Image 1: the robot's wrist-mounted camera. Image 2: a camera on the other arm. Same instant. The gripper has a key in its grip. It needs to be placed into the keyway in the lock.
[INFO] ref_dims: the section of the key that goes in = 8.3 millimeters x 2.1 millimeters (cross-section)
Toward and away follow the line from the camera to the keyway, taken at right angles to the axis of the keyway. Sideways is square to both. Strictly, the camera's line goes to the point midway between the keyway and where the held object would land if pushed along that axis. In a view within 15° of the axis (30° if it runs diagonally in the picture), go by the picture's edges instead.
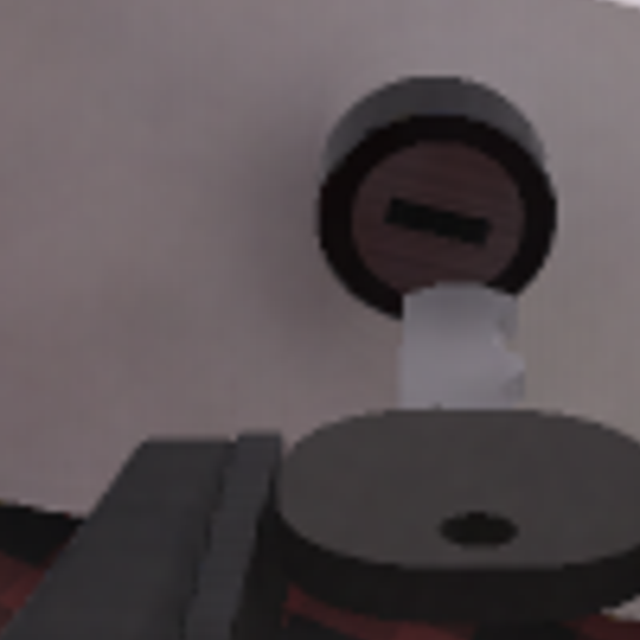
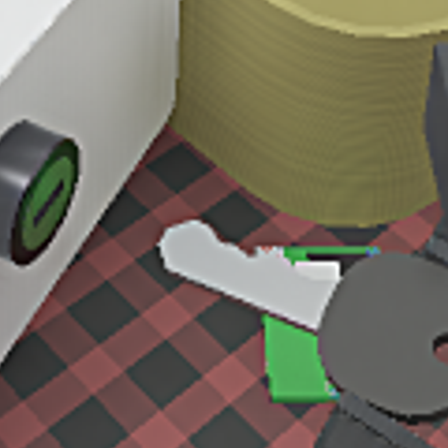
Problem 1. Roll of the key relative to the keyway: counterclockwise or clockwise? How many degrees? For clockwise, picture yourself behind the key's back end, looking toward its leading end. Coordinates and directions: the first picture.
14 degrees counterclockwise

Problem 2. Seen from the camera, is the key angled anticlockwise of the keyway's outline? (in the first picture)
Yes

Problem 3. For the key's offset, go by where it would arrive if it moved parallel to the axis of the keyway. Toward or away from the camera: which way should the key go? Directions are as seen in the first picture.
Away from the camera

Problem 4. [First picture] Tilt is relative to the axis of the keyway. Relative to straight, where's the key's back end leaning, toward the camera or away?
It's leaning toward the camera.
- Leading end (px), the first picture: (460, 297)
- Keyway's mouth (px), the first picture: (438, 221)
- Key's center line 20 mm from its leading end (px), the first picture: (466, 396)
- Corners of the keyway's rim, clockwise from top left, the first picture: (391, 196), (492, 220), (484, 247), (383, 222)
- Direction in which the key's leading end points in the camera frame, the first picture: [-0.11, -0.29, 0.95]
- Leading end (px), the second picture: (164, 240)
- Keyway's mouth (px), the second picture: (48, 203)
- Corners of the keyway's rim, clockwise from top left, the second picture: (63, 177), (63, 188), (33, 229), (32, 218)
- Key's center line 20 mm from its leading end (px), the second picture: (290, 290)
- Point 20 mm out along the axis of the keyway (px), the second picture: (168, 254)
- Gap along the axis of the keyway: 1.93 cm
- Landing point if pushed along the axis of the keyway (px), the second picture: (47, 190)
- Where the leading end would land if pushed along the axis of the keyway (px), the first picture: (447, 192)
